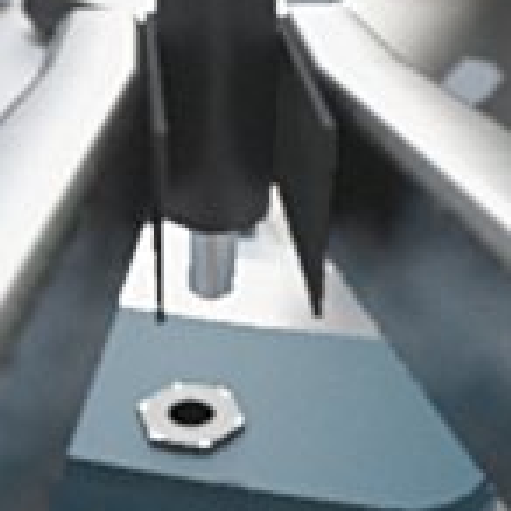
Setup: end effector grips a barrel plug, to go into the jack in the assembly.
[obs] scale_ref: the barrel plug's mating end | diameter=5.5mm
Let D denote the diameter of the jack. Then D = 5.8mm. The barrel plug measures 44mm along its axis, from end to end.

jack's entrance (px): (191, 413)
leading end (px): (211, 292)
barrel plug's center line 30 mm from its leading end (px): (216, 33)
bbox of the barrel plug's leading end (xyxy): [193, 283, 228, 302]
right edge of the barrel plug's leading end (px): (228, 292)
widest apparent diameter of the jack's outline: 51 px
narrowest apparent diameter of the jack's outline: 31 px
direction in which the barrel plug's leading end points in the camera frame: [0.02, 0.93, 0.36]
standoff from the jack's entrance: 14.0 mm
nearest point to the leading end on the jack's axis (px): (193, 309)
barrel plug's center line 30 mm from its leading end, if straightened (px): (215, 30)
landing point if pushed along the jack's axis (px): (208, 395)
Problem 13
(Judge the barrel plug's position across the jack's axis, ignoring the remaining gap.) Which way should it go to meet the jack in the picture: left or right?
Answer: Left
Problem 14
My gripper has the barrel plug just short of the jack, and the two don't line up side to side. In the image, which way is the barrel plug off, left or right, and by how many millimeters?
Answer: Right, 1.9 mm
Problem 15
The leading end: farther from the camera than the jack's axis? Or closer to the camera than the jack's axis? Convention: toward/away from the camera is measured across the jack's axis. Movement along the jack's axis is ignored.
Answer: farther
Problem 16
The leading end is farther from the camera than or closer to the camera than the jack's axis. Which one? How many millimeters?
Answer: farther, 3.5 mm
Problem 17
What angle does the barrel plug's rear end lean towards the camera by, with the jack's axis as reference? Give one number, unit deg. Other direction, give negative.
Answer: 1.7
